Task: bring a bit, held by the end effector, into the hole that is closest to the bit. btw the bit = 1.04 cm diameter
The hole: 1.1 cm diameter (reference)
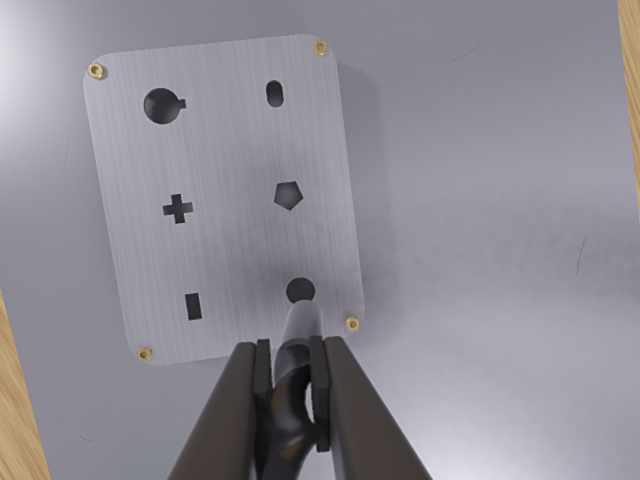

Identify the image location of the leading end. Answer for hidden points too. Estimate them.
[305, 316]
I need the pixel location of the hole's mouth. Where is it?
[300, 291]
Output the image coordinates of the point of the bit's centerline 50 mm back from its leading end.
[293, 394]
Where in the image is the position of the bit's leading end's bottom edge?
[305, 329]
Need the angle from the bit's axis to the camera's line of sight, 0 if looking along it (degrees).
17 deg
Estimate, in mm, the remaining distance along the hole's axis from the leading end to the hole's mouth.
Can't tell exactly when looking along the axis: probably 22 to 40 mm. A look from the side would settle it.
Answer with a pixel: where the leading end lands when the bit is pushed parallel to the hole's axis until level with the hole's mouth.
[300, 291]
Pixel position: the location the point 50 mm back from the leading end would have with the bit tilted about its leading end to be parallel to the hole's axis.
[319, 384]
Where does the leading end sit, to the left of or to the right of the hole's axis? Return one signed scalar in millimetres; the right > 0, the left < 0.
0.0
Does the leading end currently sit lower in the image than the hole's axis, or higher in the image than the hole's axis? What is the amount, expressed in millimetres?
higher, 0.2 mm
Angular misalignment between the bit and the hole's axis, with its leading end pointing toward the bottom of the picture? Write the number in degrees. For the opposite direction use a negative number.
-2
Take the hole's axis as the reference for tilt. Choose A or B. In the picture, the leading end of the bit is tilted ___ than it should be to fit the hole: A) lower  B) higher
B
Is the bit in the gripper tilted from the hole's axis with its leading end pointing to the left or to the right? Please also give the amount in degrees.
right, 5 deg
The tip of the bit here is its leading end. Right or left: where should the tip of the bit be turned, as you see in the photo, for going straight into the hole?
left
